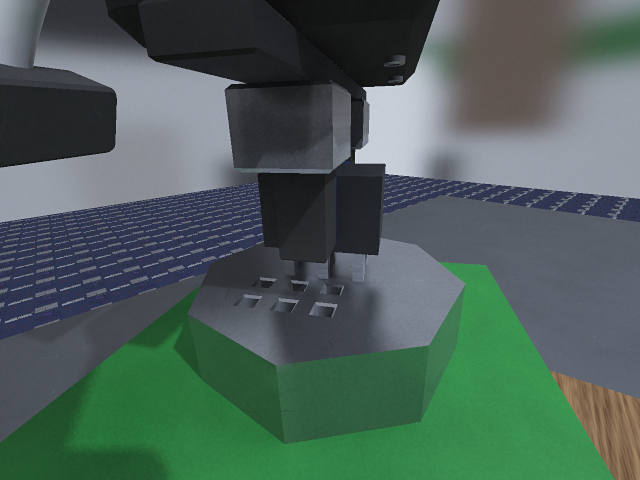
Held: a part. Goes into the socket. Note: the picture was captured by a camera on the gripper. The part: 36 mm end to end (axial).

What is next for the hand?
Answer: Shift the part 13 mm to the left and 17 mm toward the viewer. Then push it straight in.
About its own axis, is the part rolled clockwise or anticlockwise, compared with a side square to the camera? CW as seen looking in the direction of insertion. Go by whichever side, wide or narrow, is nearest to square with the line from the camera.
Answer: Clockwise
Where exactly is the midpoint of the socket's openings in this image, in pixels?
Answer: [291, 294]
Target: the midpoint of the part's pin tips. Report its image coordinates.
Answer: [327, 268]
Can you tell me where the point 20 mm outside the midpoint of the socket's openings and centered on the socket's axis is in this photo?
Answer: [286, 235]
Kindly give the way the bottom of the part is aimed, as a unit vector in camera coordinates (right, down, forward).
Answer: [0.02, 0.93, 0.37]
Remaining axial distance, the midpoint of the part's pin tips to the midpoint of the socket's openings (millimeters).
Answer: 1 mm
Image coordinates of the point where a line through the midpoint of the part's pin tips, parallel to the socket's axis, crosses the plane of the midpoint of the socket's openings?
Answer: [327, 269]
